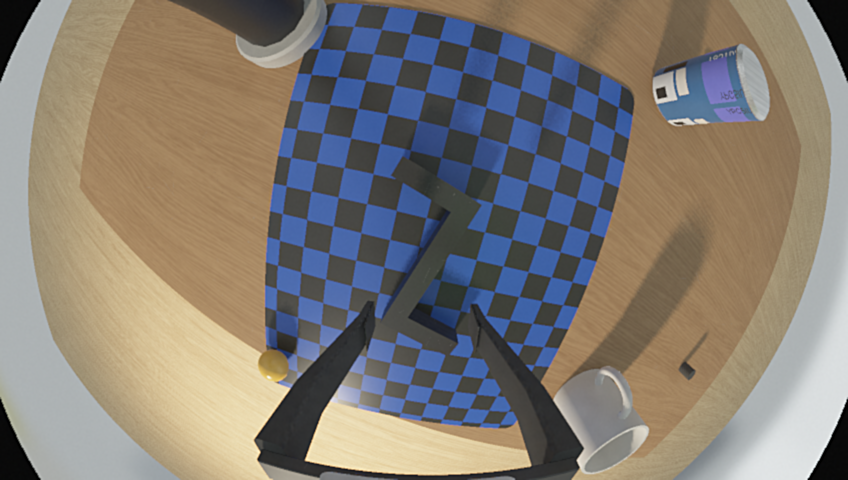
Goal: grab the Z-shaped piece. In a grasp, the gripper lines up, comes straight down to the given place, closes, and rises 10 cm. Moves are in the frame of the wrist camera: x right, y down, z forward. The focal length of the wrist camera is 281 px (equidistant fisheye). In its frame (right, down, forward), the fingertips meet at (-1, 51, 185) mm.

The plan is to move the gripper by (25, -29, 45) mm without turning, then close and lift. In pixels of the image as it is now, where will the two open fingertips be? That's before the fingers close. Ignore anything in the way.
(413, 265) and (490, 267)

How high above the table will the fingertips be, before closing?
13 mm

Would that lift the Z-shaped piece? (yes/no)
no

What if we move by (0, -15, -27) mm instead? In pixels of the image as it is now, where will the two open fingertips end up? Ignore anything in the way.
(366, 301) and (476, 303)

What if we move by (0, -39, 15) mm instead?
(377, 255) and (466, 257)

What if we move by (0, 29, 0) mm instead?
(376, 351) and (467, 354)

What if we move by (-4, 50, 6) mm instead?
(374, 374) and (459, 376)

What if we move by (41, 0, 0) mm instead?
(435, 314) and (525, 313)

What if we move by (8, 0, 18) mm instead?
(390, 307) and (476, 309)

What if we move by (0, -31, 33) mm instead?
(381, 264) and (463, 266)
